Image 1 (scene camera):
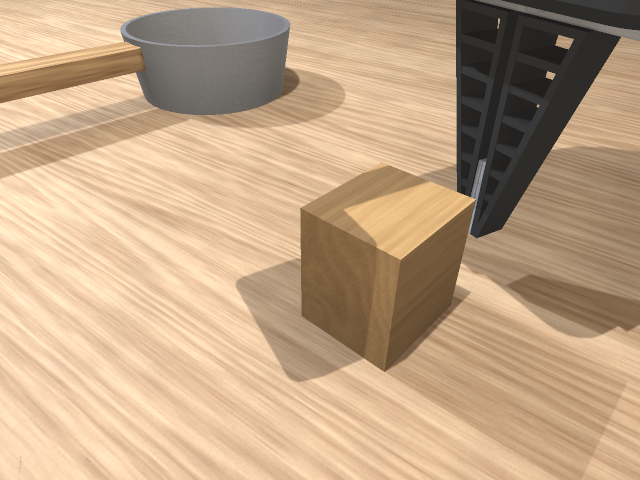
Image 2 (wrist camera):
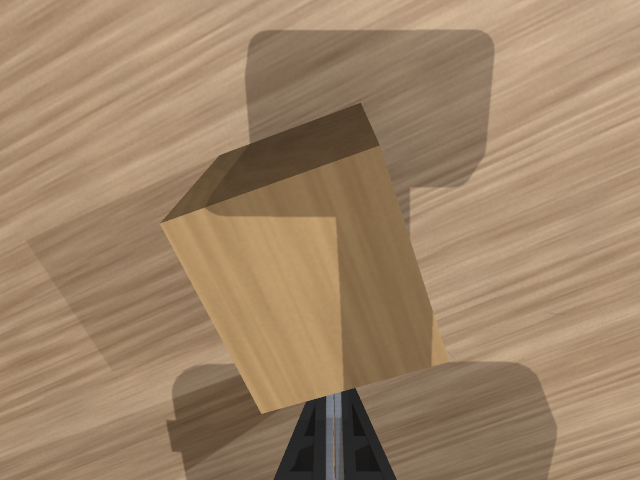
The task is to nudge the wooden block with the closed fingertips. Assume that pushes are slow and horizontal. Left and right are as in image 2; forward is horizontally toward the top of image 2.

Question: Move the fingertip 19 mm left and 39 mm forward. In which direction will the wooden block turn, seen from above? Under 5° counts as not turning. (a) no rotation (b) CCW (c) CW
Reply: c

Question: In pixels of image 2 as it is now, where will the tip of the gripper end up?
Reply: (255, 276)

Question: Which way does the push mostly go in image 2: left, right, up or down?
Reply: up
